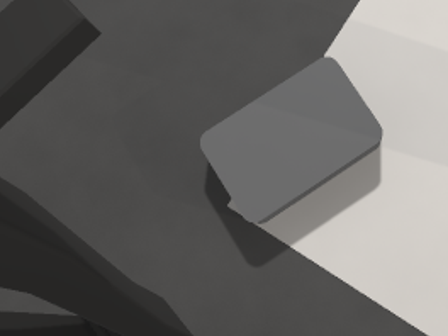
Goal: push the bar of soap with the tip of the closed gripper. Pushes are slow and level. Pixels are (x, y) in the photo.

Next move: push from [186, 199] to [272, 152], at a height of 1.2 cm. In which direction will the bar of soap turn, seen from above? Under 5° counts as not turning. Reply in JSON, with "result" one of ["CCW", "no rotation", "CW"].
{"result": "no rotation"}
